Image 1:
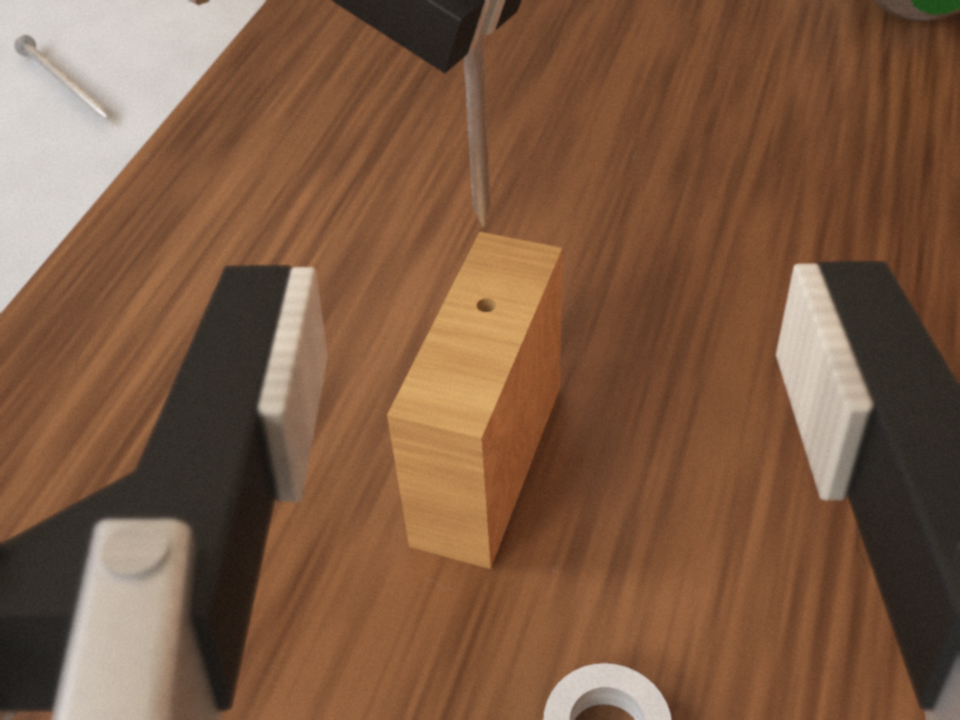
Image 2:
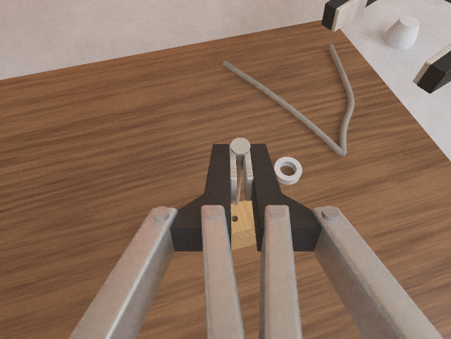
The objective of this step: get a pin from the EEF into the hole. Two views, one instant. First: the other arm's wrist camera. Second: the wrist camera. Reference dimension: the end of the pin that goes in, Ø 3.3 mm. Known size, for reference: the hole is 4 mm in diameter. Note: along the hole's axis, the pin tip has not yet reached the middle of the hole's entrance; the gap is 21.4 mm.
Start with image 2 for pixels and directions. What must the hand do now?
It's lined up and straight, so slide it straight in.
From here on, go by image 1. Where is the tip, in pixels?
[482, 225]
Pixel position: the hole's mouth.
[486, 305]
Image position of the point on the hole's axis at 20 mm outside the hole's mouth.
[482, 231]
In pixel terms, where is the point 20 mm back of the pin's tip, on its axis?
[478, 140]
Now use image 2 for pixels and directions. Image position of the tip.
[235, 205]
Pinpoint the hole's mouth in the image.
[234, 218]
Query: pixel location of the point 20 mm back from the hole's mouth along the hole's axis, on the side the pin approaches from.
[235, 206]
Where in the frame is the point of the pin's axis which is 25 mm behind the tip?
[237, 185]
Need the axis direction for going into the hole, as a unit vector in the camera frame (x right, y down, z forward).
[0.01, 0.50, 0.86]
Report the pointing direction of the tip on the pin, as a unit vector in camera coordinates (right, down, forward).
[0.02, 0.50, 0.86]
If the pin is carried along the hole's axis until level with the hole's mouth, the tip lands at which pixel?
[234, 218]
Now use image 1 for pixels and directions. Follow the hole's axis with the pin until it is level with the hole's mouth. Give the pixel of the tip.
[487, 305]
